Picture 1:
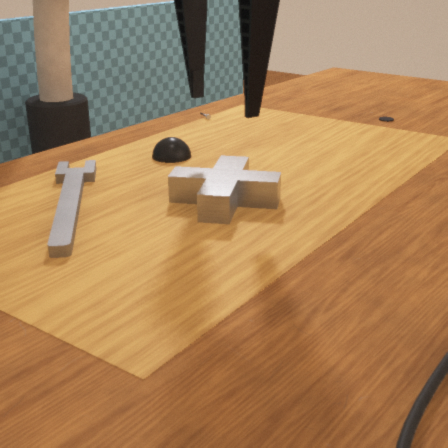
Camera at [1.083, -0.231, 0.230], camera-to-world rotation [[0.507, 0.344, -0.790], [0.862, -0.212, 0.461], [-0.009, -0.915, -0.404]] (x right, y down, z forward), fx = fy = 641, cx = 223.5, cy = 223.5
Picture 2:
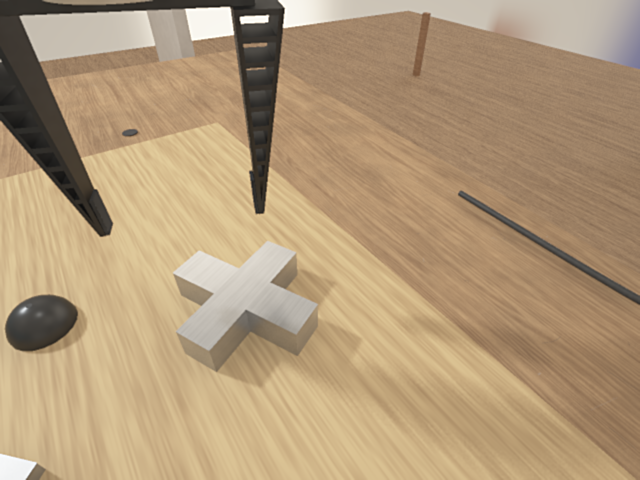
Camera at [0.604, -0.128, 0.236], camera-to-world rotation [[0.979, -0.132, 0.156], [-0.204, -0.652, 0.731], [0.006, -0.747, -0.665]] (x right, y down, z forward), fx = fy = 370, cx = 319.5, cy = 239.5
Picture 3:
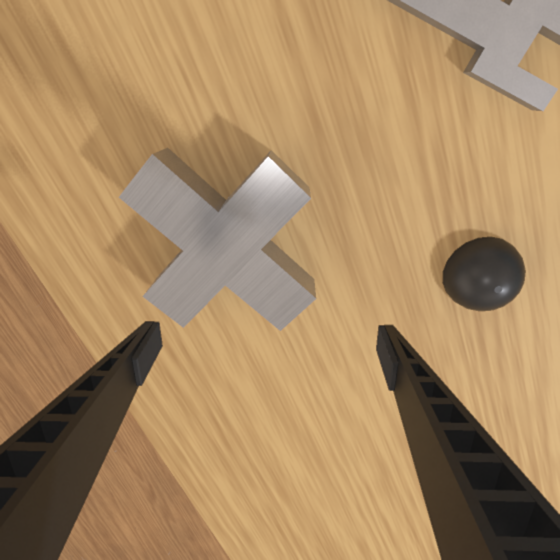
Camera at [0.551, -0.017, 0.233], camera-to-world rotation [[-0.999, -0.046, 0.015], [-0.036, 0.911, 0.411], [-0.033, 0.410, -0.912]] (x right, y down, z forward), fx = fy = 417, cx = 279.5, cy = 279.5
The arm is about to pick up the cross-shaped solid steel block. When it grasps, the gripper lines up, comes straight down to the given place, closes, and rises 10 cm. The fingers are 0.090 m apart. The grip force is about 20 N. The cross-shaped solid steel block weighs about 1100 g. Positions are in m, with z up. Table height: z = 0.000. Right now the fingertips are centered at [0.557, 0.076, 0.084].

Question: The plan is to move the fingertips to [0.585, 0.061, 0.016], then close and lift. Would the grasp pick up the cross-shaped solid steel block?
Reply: Yes.
